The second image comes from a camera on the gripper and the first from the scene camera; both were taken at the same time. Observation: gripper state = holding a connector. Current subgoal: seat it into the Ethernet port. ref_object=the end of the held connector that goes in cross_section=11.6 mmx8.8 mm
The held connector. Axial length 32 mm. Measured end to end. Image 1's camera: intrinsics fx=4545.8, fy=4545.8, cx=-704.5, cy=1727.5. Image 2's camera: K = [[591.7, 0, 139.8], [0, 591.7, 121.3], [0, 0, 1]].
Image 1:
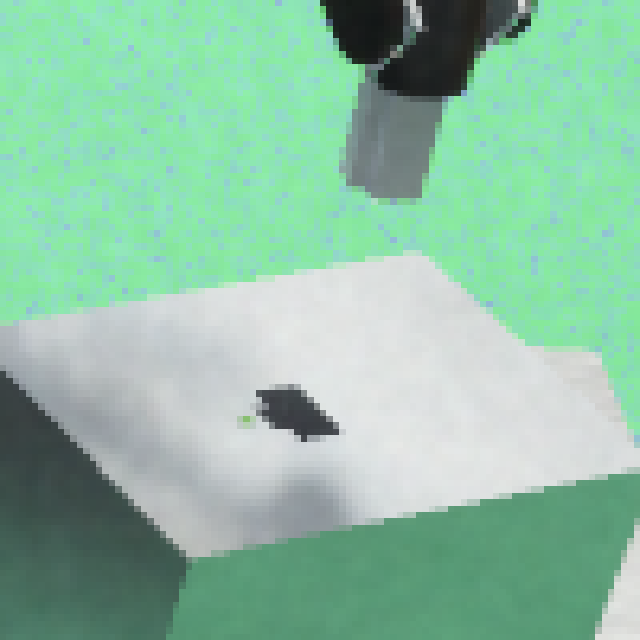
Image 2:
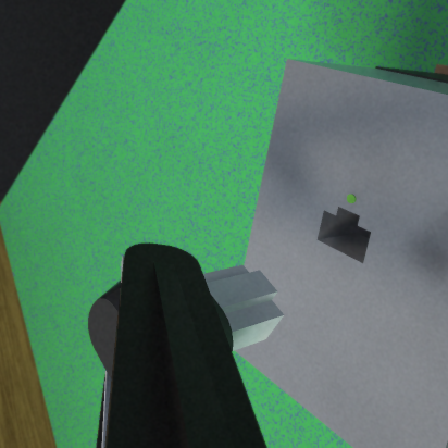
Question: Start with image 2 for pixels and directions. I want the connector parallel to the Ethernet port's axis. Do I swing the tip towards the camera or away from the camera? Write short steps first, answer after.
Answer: Tip at [255, 301]
30 mm back along its center line: [123, 338]
If it were straight, that would be at [116, 333]
The difference has a component of 6.3 px towards the camera
At about 3.49 px/mm, that's 6.3 / 3.49 = 1.8 mm
Its tail end leans asin(1.8 / 30) = 3° that way, so its tip points away from the camera
So: towards
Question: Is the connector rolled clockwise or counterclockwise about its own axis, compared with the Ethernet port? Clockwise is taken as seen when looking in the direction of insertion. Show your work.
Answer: Across its tip, its midline runs from [235, 276] to [275, 327]
Matched to the Ethernet port, that would run from [231, 286] to [280, 317]
So it's rolled about 22° clockwise
So: clockwise
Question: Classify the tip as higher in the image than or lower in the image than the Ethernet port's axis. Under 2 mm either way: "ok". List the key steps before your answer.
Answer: Tip at [255, 301], Ethernet port at [342, 236]
Gap along the axis ≈ 29.8 mm
Pushed straight in, it lands at [354, 277]
Its miss has a component of 43.3 px down in the image
Scale that way ≈ 4.92 px/mm
Offset = 43.3 / 4.92 = 8.8 mm
So: lower
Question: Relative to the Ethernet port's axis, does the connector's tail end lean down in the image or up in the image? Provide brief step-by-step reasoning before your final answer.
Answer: Tip at [255, 301]
30 mm back along its center line: [123, 338]
If it were straight, that would be at [116, 333]
The difference has a component of 6.2 px down in the image
At about 7.03 px/mm, that's 6.2 / 7.03 = 0.9 mm
Its tail end leans asin(0.9 / 30) = 2° that way, so its tip points up in the image
So: down
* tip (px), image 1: [384, 181]
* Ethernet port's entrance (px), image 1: [298, 412]
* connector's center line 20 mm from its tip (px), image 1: [421, 31]
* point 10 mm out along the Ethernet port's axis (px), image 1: [318, 345]
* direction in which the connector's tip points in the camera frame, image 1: [-0.07, 0.71, 0.70]
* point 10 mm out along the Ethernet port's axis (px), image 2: [312, 241]
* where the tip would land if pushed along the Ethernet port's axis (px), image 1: [322, 384]
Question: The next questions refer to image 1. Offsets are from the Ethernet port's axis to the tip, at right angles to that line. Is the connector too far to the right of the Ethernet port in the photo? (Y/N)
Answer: Y
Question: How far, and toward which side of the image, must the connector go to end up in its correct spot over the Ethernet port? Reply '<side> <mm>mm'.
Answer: left 1.9mm
